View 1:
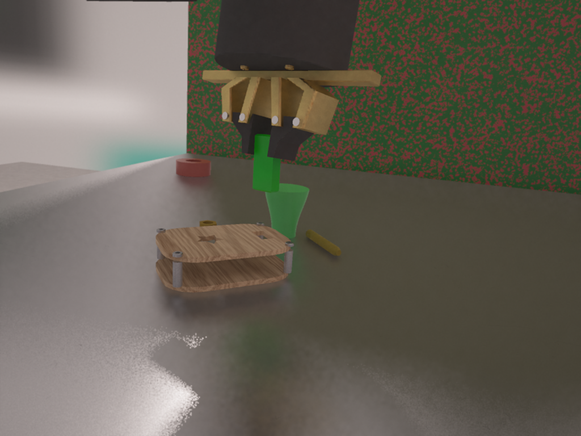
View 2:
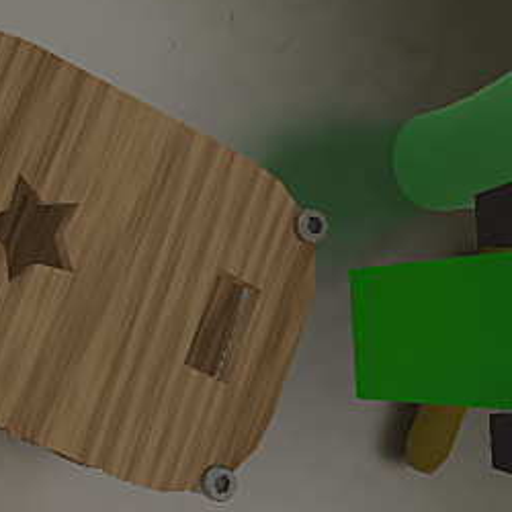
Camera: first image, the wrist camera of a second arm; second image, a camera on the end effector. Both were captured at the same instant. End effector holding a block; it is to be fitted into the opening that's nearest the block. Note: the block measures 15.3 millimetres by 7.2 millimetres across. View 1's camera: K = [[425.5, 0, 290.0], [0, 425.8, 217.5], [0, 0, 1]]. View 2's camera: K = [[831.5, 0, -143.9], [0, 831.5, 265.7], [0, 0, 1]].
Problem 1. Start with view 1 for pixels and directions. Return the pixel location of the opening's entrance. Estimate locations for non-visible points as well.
[262, 234]
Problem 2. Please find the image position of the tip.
[265, 190]
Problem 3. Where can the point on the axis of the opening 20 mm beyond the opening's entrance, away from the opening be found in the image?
[264, 204]
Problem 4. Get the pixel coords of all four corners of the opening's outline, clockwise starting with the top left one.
[251, 231], [263, 230], [273, 238], [261, 239]
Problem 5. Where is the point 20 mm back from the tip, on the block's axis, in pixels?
[267, 158]
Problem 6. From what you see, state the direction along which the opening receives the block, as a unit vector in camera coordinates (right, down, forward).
[-0.08, 0.96, 0.26]
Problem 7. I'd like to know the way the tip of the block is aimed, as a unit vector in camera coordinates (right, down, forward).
[-0.06, 0.97, 0.22]
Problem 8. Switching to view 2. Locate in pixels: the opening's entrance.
[223, 326]
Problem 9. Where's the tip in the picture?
[371, 333]
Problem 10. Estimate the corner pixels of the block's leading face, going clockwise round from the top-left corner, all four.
[349, 277], [385, 278], [393, 389], [356, 390]
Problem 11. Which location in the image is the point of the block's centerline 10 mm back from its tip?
[446, 332]
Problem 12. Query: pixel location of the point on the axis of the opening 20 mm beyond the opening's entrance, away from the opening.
[319, 327]
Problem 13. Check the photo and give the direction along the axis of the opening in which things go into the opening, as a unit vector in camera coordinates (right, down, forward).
[-0.20, 0.06, 0.98]
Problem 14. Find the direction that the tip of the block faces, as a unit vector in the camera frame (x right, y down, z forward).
[-0.22, 0.09, 0.97]
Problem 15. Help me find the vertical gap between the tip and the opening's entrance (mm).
28.8
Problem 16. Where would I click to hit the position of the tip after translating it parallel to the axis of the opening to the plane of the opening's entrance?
[221, 330]
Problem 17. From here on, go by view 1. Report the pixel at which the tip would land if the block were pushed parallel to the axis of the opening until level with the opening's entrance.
[262, 235]
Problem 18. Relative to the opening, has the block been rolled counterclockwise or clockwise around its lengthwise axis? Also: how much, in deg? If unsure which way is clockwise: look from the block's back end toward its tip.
24° counterclockwise
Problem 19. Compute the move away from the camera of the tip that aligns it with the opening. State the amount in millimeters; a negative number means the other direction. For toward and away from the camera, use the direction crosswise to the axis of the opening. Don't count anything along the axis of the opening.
0.7
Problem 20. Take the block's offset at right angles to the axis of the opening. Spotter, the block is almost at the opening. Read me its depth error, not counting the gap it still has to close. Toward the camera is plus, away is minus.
+0.7 mm
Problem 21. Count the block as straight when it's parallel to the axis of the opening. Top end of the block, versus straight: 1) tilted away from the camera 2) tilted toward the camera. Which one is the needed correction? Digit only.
2
